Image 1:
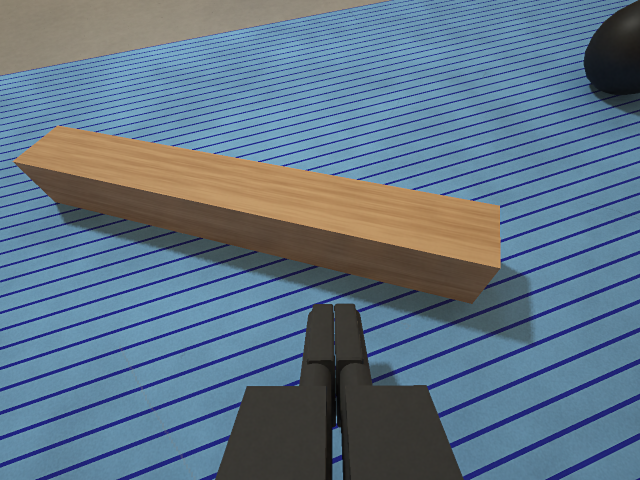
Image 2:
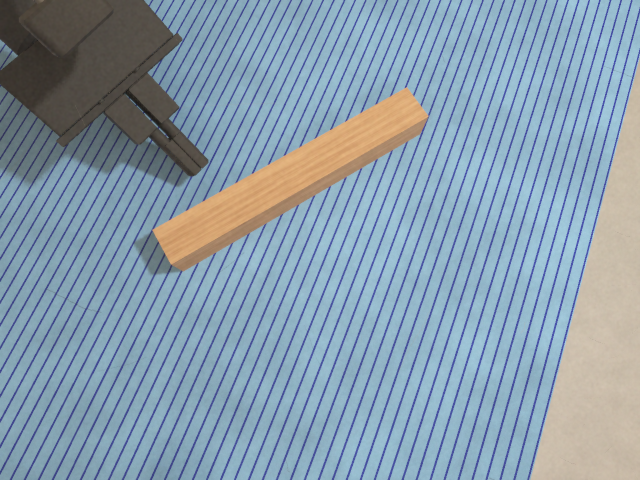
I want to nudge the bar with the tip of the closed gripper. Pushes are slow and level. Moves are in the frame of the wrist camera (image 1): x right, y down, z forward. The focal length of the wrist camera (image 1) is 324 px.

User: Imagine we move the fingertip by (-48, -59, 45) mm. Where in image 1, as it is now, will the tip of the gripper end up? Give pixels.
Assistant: (237, 194)

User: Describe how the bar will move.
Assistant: It slides, and turns counterclockwise by about 10° (seen from above).
